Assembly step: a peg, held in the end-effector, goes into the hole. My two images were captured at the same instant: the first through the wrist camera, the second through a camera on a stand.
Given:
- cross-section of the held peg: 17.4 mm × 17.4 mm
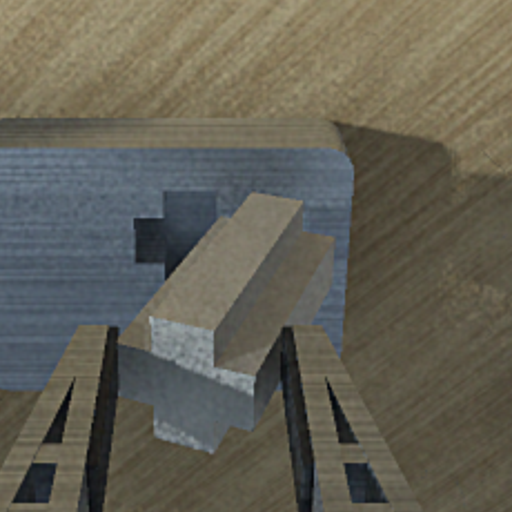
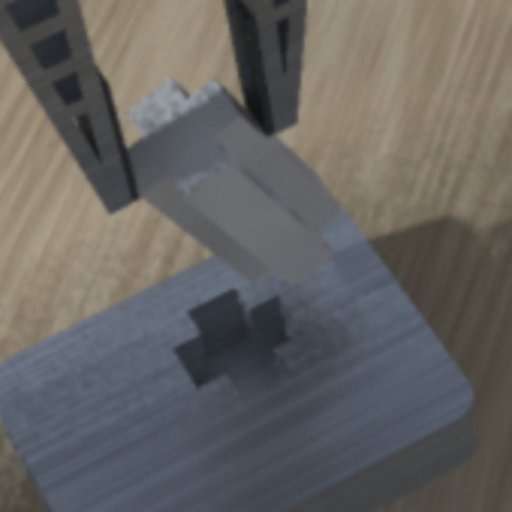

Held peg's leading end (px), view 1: [275, 249]
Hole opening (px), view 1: [190, 241]
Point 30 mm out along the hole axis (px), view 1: [188, 347]
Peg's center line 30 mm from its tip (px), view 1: [197, 365]
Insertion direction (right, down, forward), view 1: [0.00, -0.40, 0.91]
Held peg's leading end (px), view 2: [285, 229]
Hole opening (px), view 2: [237, 341]
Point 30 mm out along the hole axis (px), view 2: [210, 222]
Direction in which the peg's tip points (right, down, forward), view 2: [0.40, 0.39, 0.83]
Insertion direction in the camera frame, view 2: [0.09, 0.61, 0.79]
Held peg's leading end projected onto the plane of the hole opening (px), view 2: [294, 278]
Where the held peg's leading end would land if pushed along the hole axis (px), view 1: [269, 211]
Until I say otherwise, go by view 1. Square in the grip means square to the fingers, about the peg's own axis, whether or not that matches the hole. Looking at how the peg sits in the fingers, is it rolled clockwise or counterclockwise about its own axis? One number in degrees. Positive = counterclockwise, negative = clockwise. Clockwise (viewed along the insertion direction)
0
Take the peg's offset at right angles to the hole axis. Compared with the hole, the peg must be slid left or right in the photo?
Left
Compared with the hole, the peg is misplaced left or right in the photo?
Right
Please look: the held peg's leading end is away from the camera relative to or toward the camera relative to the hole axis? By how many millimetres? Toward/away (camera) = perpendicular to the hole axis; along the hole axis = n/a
Toward, 4.5 mm
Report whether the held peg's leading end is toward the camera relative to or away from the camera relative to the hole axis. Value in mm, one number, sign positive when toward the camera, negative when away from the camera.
4.5
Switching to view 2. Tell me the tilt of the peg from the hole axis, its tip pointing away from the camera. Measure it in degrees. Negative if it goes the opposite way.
9
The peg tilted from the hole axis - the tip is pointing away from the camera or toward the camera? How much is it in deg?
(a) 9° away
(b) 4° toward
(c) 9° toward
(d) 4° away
a
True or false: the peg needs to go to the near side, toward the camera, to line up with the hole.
True
